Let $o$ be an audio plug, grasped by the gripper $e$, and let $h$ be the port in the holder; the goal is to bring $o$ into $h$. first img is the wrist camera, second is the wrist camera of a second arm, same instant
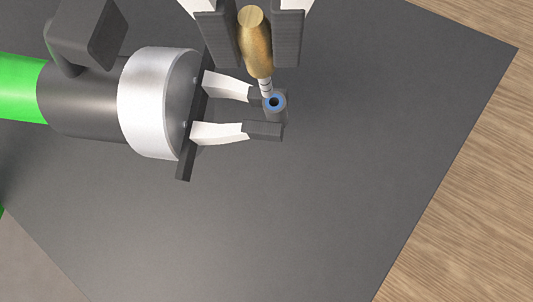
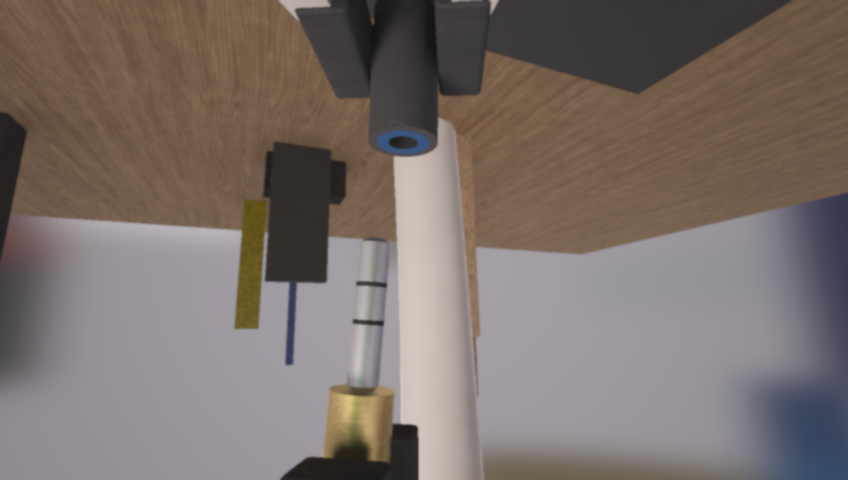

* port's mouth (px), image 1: (274, 101)
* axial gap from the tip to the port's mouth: 22.0 mm
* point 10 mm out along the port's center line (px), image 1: (272, 94)

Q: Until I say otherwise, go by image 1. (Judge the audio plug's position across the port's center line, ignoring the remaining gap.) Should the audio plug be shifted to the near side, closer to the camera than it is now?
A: No
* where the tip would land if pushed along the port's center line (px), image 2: (379, 141)
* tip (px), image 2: (375, 239)
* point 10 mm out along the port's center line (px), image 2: (402, 185)
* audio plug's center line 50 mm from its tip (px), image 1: (254, 36)

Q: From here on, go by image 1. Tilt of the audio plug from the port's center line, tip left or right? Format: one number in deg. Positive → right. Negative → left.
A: -1

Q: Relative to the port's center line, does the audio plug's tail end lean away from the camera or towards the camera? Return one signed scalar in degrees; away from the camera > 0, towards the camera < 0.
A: -4
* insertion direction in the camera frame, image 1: [0.12, 0.24, 0.96]
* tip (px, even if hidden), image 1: (267, 93)
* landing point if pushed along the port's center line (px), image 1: (271, 109)
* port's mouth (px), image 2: (403, 142)

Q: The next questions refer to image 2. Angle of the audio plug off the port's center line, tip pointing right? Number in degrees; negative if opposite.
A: 3

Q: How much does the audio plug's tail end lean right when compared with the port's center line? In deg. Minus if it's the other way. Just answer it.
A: -3
